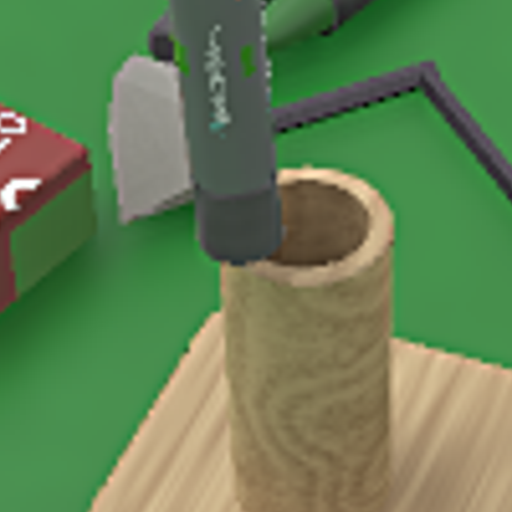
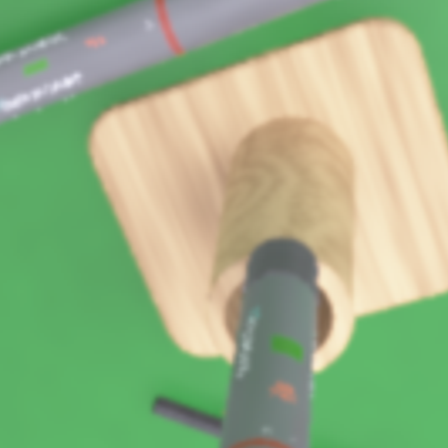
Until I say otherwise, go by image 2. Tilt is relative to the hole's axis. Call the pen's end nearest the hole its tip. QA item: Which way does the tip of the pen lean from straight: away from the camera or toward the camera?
The tip leans 3° away from the camera.
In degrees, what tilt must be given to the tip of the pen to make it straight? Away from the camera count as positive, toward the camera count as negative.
-3°
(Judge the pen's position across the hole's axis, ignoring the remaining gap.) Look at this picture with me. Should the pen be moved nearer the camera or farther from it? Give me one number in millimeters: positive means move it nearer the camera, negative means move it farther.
-10.6 mm
